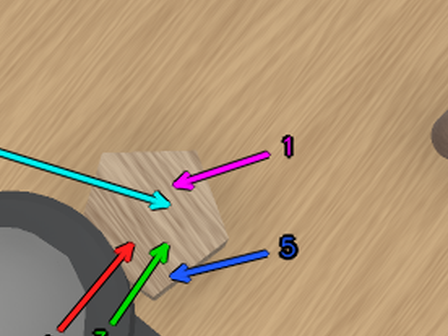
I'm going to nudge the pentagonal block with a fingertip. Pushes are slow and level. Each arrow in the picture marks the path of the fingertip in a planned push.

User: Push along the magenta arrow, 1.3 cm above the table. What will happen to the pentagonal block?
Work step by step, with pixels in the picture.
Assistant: The push goes from (266, 154) to (176, 184).
In the picture, it goes mostly left.
The center of mass is at (151, 221).
The push's line passes above the center of mass.
Pushing left, above the center of mass, turns it counterclockwise.
Answer: It slides, and turns counterclockwise by about 25° (seen from above).
